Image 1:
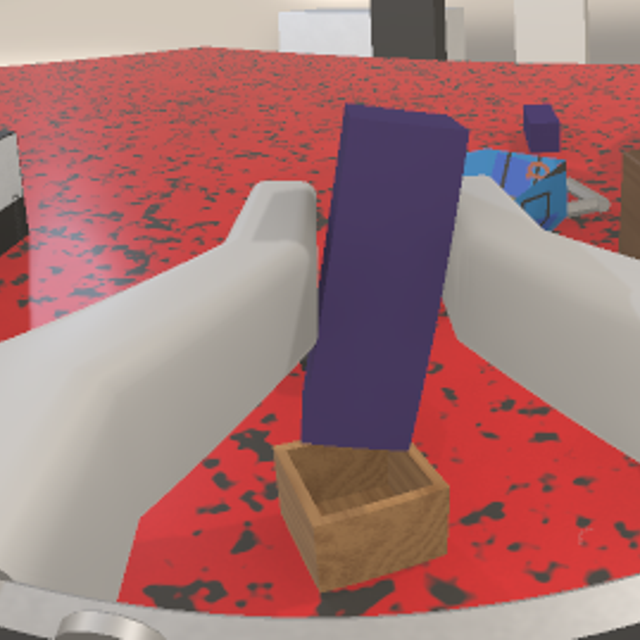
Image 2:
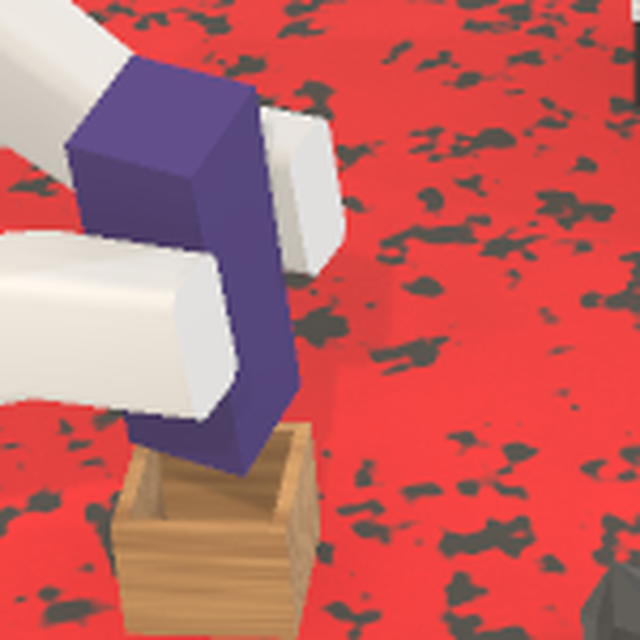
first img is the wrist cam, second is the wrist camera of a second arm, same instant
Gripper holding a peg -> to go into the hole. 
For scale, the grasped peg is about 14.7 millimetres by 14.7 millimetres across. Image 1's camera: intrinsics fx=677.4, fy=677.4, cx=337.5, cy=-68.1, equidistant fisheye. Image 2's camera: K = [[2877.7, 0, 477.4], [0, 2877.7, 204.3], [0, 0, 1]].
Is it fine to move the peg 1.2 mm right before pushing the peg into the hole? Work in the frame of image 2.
Not yet. That move goes the wrong way. Tilt the peg's back end 2° right and 11° away from the camera, pivoting on its tip. Roll it 18° counterclockwise, as seen from its back end. Move the peg 1.2 mm left. Then slide it straight in.
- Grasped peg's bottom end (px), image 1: (352, 420)
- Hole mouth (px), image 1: (356, 468)
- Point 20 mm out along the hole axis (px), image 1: (352, 364)
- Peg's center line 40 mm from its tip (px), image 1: (395, 165)
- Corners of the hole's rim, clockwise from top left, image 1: (286, 450), (386, 426), (433, 484), (321, 516)
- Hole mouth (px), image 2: (212, 474)
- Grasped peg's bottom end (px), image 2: (215, 414)
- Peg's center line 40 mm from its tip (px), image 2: (169, 161)
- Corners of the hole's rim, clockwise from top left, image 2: (155, 428), (294, 431), (272, 522), (128, 518)
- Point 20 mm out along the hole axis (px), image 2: (195, 334)
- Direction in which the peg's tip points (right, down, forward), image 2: [0.06, 0.71, 0.70]
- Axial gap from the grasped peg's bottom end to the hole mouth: 8.9 mm
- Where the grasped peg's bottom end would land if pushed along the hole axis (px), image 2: (223, 475)
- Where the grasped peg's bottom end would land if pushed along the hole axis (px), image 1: (354, 463)
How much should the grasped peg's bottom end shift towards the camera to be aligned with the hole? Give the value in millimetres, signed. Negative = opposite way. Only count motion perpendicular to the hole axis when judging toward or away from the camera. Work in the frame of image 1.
+1.2
